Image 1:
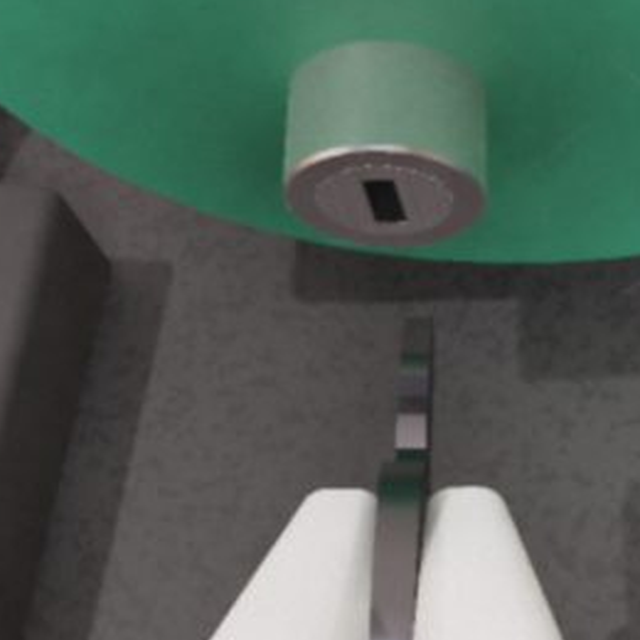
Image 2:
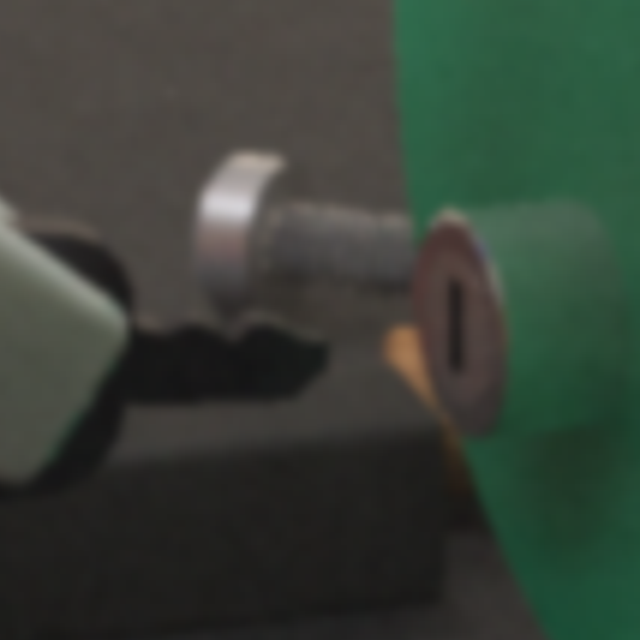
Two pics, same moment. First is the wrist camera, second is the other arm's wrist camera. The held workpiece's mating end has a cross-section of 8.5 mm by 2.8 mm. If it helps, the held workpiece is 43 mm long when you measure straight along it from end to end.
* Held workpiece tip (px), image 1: [419, 323]
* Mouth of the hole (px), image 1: [384, 201]
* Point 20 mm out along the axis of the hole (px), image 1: [378, 374]
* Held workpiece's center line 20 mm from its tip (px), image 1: [411, 502]
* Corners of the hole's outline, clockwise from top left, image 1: [360, 180], [393, 178], [407, 221], [376, 223]
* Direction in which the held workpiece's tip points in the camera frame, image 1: [-0.01, -0.90, 0.44]
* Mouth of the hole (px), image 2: [456, 327]
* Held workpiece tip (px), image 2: [323, 350]
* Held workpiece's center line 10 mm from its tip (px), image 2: [218, 353]
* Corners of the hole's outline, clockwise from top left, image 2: [449, 275], [464, 285], [464, 379], [449, 368]
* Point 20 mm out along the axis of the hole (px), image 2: [253, 354]
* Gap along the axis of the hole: 14.9 mm
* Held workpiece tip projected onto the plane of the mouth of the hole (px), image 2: [475, 330]
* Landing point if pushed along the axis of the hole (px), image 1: [423, 195]
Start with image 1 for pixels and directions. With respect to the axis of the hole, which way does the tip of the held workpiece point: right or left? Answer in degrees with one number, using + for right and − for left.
1
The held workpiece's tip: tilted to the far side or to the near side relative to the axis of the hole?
Far side
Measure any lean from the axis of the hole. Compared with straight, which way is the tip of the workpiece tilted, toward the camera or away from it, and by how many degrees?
Away from the camera, 6°
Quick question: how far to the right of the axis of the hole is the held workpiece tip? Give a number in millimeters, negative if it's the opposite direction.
4.0
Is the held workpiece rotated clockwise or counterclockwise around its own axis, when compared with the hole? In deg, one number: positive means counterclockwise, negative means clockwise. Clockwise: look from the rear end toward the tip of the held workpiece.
-5
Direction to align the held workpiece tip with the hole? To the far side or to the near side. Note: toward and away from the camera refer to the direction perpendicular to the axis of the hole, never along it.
Far side
